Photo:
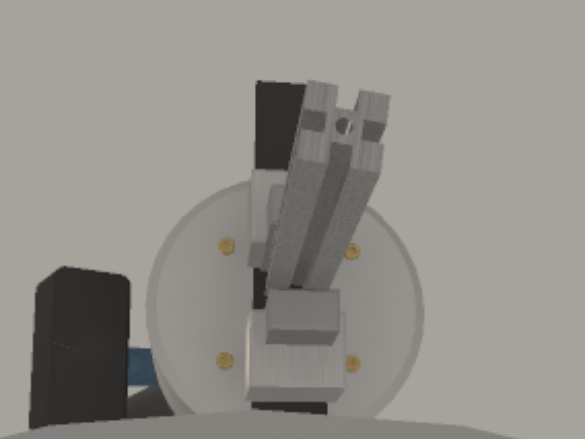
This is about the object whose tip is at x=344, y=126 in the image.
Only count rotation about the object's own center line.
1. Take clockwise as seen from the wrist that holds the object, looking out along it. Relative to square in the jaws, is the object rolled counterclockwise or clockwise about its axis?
counterclockwise
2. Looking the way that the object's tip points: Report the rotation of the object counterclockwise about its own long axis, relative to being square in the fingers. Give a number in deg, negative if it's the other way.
7
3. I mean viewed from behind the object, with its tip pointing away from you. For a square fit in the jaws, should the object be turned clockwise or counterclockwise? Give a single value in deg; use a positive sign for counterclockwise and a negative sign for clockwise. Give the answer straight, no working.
-7
